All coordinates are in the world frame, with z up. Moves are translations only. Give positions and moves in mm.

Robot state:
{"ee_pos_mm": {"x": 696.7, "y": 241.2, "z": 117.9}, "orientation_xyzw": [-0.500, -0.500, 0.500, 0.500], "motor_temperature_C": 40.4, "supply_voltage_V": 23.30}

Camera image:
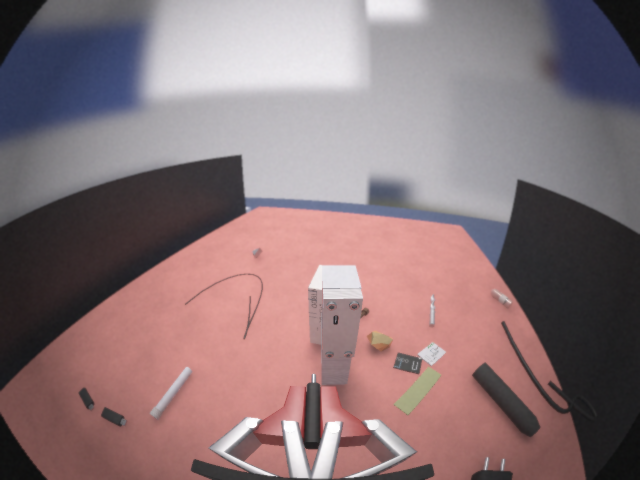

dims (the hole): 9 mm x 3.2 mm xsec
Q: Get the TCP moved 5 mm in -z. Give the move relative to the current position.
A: {"x": 0.0, "y": 0.0, "z": -5.0}
